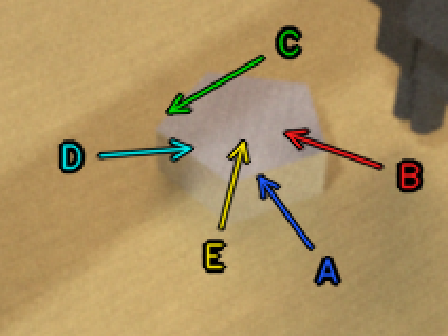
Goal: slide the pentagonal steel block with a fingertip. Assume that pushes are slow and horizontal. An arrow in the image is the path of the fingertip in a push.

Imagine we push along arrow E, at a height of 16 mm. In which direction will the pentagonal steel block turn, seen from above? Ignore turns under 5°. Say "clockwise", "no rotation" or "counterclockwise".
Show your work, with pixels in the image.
The push goes from (221, 227) to (243, 143).
In the image, it goes mostly up.
The center of mass is at (244, 143). Projected to the push's height, it's at (245, 134).
The push's line passes through the center of mass.
Pushing up, through the center of mass, slides it with almost no turn.
Answer: no rotation
